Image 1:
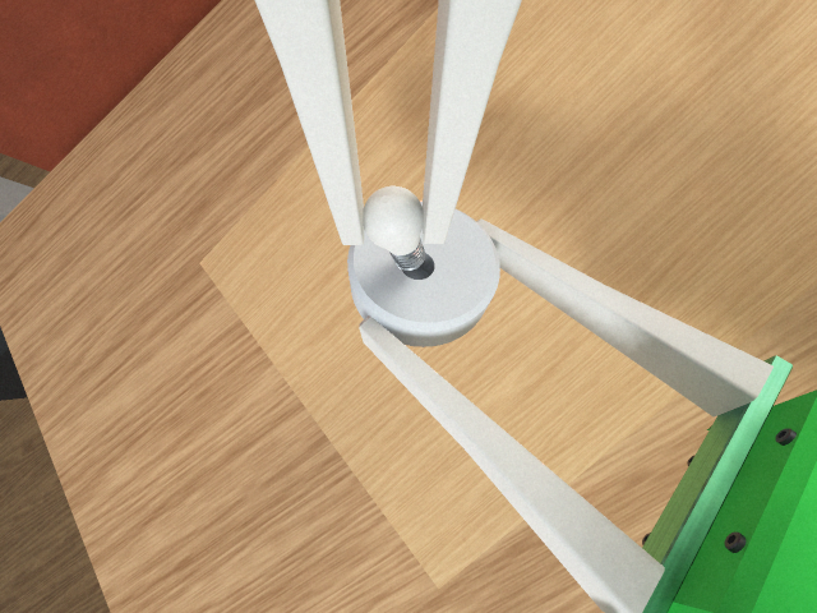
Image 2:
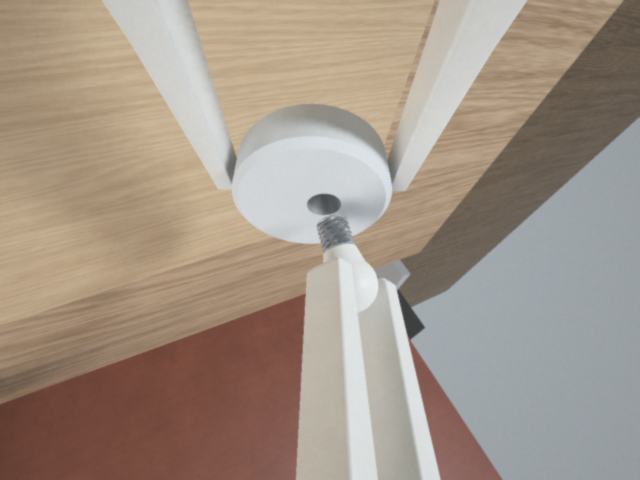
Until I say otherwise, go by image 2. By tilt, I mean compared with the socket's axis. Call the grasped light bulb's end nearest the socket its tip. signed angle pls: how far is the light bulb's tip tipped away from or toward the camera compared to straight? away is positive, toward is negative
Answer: -10°

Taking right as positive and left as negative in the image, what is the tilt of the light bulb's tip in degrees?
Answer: -13°

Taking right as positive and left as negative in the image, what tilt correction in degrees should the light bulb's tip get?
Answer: 13°

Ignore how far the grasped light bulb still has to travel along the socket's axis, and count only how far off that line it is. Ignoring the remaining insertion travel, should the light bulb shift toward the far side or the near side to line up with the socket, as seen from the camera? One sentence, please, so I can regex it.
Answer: It should shift toward the near side.

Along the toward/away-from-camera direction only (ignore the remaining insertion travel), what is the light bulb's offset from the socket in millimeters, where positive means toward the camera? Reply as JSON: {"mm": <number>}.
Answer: {"mm": -2.2}

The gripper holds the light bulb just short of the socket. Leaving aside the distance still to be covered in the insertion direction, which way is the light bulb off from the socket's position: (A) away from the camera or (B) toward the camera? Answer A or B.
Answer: A

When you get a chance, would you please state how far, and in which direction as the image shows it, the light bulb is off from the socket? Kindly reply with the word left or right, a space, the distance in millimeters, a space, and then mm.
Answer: right 2.6 mm
